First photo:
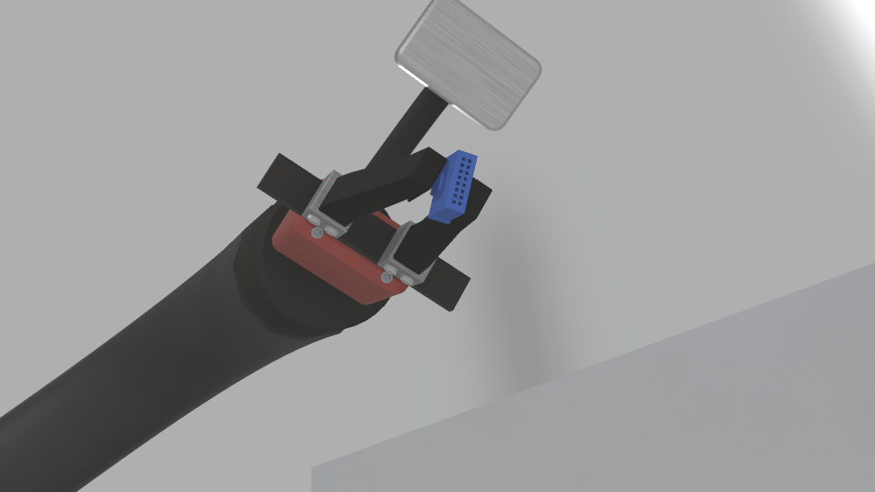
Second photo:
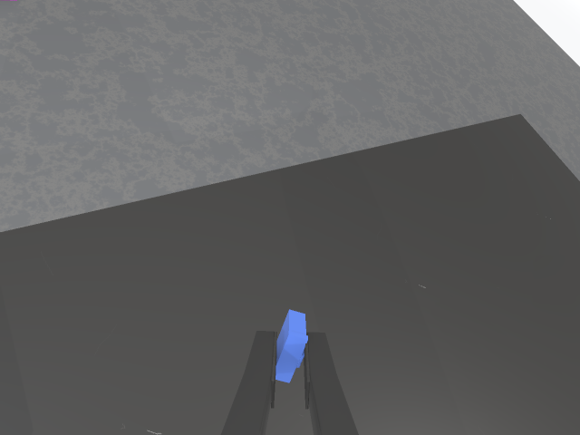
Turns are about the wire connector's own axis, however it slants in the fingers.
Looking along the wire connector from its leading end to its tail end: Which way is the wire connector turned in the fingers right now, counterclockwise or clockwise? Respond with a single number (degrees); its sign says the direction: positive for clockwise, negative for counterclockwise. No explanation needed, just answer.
-17
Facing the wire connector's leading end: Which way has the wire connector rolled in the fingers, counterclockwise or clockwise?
Counterclockwise
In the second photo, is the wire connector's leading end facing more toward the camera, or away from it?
Away
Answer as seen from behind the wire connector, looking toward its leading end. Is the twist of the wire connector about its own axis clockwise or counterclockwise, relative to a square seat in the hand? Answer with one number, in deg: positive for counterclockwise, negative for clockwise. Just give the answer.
-17
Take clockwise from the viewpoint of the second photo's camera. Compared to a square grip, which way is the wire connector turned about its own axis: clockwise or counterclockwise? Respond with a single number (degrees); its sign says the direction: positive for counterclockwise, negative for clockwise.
-17
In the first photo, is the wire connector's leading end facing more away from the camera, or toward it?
Toward
